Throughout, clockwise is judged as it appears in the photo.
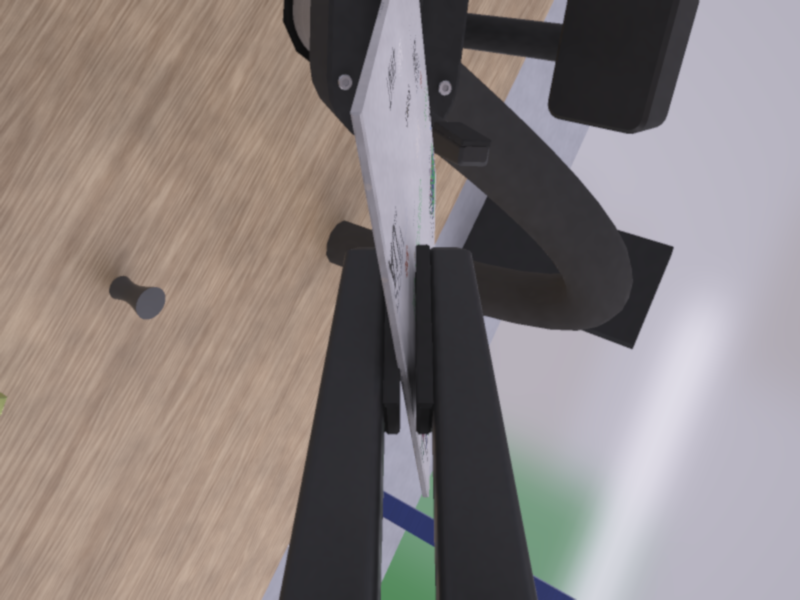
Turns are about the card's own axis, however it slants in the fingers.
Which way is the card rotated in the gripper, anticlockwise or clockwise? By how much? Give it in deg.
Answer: Anticlockwise, 7 deg
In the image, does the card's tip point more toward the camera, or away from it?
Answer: Away
